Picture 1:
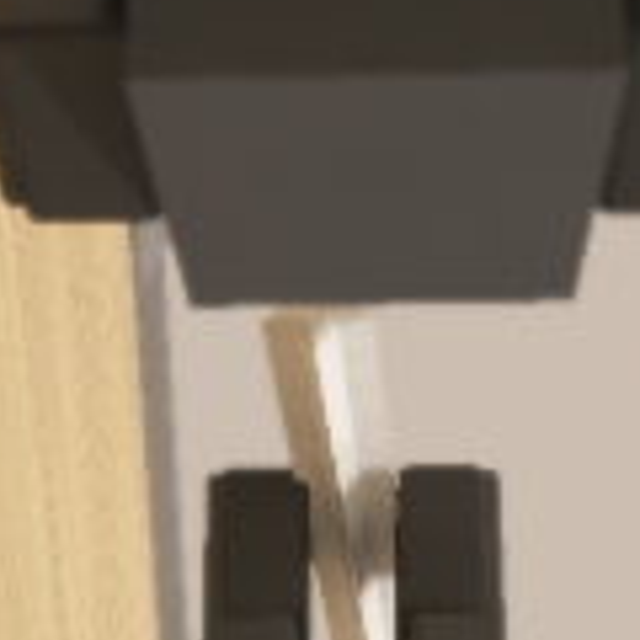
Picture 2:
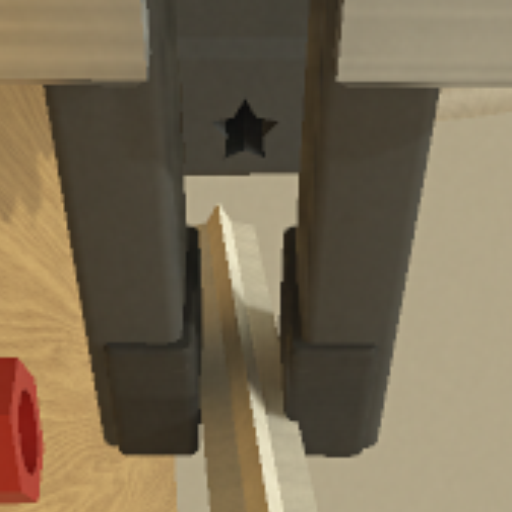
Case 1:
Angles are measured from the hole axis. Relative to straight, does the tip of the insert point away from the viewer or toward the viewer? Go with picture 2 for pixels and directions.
away
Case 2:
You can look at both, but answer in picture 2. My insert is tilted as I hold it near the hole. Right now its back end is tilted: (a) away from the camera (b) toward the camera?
b
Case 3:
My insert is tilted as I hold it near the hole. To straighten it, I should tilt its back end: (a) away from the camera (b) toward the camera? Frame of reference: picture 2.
a
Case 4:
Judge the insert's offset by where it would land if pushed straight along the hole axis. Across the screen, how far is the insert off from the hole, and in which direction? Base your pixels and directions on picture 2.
5.0 mm to the left
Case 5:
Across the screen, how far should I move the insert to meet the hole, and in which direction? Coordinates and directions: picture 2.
5.0 mm to the right
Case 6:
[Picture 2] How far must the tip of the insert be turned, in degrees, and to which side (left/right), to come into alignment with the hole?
3.7 degrees, right
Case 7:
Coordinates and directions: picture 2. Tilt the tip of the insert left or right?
Right
